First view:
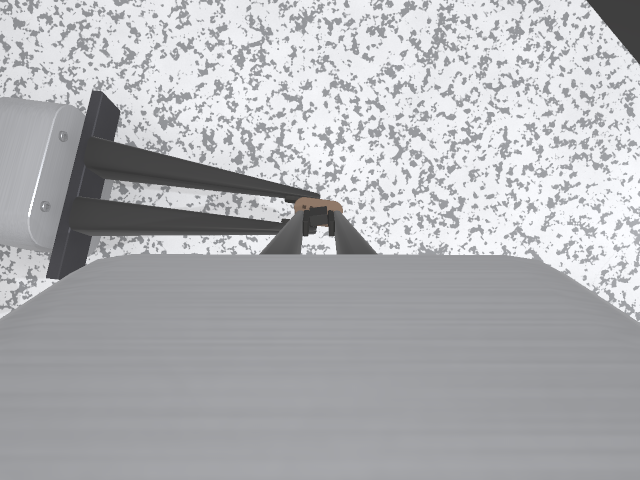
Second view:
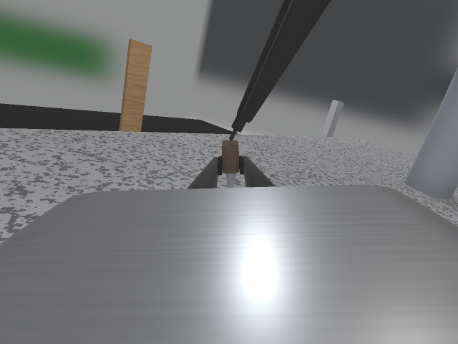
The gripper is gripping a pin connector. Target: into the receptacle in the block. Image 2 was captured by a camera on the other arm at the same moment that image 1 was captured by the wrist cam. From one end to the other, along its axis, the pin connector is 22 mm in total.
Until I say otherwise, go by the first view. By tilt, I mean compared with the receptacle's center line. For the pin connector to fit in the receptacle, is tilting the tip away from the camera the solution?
No
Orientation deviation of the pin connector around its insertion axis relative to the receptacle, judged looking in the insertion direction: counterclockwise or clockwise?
counterclockwise
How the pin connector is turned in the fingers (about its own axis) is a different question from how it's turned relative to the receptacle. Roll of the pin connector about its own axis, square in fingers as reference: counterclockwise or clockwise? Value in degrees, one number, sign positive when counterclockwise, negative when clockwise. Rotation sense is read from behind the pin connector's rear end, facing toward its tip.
7
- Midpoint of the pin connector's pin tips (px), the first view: [318, 207]
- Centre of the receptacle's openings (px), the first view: [307, 207]
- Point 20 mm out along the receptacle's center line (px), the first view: [308, 195]
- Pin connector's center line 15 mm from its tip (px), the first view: [318, 215]
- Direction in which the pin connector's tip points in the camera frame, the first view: [0.00, -0.32, 0.95]
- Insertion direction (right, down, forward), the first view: [-0.06, 0.18, 0.98]
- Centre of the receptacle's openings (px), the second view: [230, 144]
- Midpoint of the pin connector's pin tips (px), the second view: [230, 140]
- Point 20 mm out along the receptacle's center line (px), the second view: [229, 110]
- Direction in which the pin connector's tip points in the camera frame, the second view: [-0.46, 0.85, 0.24]
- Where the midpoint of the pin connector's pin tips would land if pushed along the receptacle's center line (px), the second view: [230, 143]
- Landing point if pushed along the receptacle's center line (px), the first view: [318, 208]
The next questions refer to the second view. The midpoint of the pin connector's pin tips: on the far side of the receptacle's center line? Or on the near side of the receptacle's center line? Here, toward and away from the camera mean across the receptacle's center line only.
Far side
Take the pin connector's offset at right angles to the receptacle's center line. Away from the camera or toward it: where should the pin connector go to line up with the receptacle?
Toward it
